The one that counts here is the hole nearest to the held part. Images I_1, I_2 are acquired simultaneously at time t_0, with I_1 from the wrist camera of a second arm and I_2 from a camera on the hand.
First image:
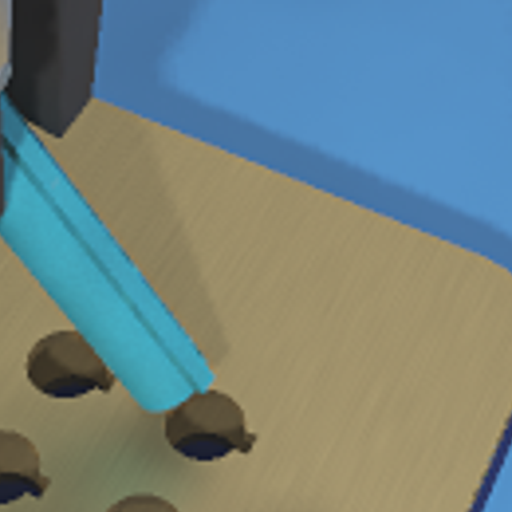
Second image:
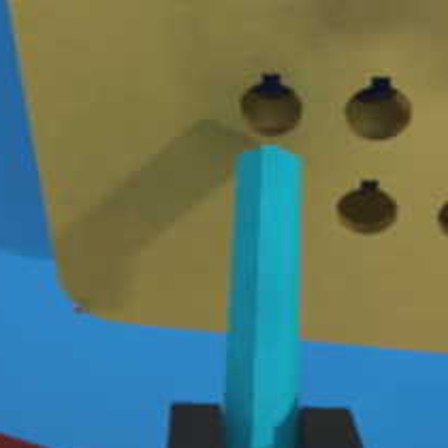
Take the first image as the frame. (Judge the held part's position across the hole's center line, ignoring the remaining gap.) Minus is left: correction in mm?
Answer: 6 mm

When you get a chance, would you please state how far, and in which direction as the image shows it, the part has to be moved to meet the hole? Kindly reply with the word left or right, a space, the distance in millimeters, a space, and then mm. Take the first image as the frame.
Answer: right 6 mm

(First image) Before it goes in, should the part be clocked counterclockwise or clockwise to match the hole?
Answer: counterclockwise

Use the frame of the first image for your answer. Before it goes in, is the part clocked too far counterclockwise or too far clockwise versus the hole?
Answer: clockwise

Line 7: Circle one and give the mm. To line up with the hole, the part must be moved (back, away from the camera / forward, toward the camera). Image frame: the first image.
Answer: Forward, toward the camera, 3 mm

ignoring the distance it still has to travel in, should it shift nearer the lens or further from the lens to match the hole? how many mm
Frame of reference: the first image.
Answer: nearer the lens, 3 mm

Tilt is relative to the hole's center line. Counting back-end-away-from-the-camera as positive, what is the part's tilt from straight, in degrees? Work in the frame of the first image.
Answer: 16 degrees

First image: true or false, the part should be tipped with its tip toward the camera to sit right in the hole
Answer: false

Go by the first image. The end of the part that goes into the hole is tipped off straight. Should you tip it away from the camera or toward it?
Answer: away

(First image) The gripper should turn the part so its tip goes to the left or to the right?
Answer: So the tip goes to the left.
